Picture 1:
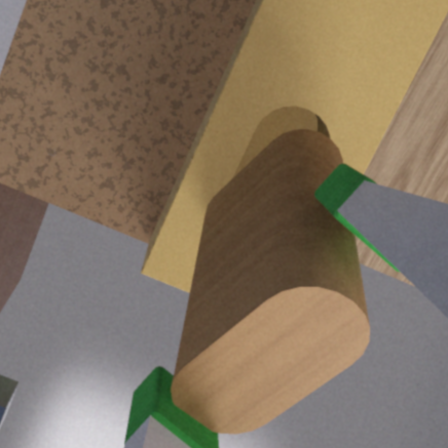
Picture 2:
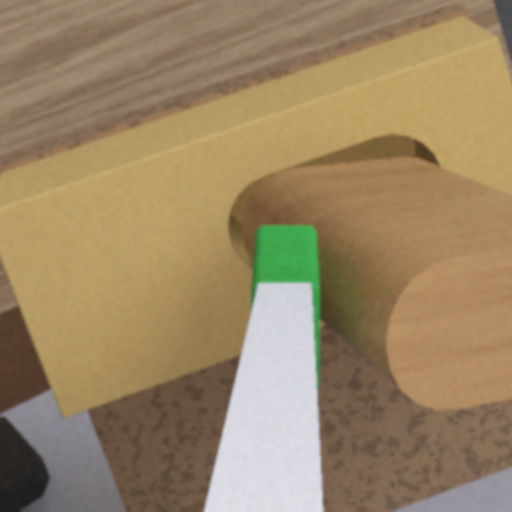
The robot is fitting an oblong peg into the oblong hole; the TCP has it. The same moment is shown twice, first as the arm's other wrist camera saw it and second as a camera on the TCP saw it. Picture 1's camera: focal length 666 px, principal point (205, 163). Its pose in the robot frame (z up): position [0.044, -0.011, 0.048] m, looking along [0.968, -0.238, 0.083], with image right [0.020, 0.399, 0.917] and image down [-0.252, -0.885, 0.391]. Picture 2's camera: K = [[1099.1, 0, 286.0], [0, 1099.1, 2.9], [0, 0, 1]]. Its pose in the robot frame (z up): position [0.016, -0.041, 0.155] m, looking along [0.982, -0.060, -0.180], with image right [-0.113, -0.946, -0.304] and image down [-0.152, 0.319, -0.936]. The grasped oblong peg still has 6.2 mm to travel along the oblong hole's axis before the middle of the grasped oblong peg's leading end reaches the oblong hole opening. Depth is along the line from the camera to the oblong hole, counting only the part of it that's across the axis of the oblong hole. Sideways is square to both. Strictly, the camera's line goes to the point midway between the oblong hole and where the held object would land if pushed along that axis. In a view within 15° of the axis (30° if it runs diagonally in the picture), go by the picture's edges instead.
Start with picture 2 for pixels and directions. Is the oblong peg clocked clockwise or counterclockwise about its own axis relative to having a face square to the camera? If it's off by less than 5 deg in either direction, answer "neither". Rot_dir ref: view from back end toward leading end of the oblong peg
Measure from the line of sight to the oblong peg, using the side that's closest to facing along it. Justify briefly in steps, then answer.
Across its leading end, its midline runs from (348, 162) to (351, 270)
Square to the camera, that would run from (376, 168) to (322, 264)
So it's rolled about 34° counterclockwise
=> counterclockwise
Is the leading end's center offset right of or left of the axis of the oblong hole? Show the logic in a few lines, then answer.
Leading end at (349, 216), oblong hole at (336, 205)
Gap along the axis ≈ 6.2 mm
Pushed straight in, it lands at (344, 204)
Its miss has a component of 6.9 px right
Scale that way ≈ 5.38 px/mm
Offset = 6.9 / 5.38 = 1.3 mm
=> right
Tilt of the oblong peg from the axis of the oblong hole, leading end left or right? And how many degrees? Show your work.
Leading end at (349, 216)
50 mm back along its center line: (494, 300)
If it were straight, that would be at (412, 342)
The difference has a component of 92.5 px right
At about 7.3 px/mm, that's 92.5 / 7.3 = 12.7 mm
Its back end leans asin(12.7 / 50) = 15° that way, so its leading end points left
=> left, 15 deg
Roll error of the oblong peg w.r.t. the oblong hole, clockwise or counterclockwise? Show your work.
Across its leading end, its midline runs from (348, 162) to (351, 270)
Matched to the oblong hole, that would run from (333, 166) to (365, 265)
So it's rolled about 18° clockwise
=> clockwise
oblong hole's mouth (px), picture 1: (273, 181)
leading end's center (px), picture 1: (271, 192)
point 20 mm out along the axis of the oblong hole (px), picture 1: (280, 205)
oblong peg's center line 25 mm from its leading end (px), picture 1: (269, 251)
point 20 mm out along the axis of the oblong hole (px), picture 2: (355, 245)
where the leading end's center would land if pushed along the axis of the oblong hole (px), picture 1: (269, 185)
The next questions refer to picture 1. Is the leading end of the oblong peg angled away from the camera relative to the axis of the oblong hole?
no
